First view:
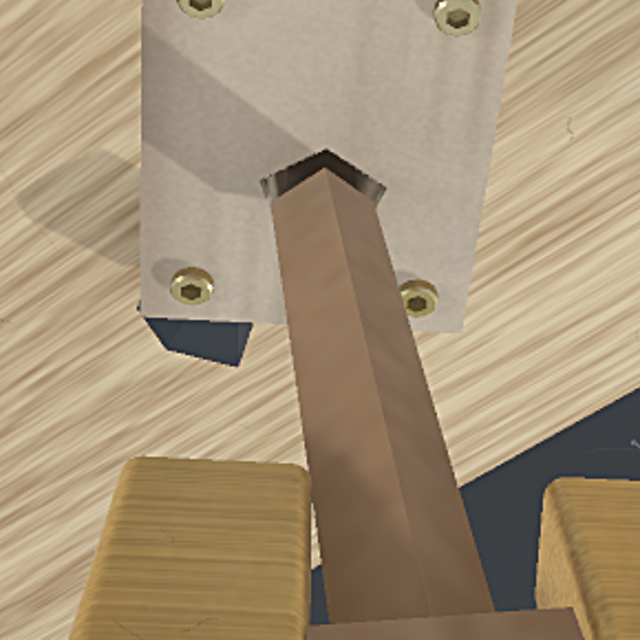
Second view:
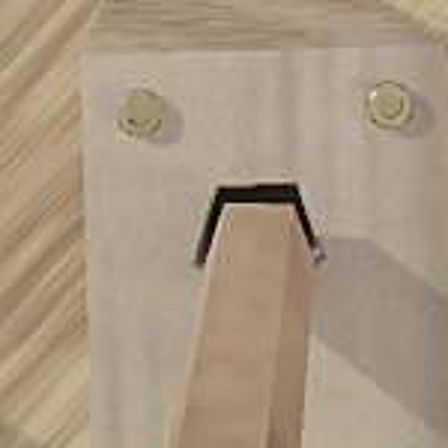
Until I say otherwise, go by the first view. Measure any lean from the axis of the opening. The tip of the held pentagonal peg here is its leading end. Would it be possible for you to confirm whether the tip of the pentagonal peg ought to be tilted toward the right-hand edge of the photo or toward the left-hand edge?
It ought to be tilted toward the right-hand edge.
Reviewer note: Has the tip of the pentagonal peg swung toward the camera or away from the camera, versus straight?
The tip has swung 15° away from the camera.
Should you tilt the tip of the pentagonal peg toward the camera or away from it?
toward
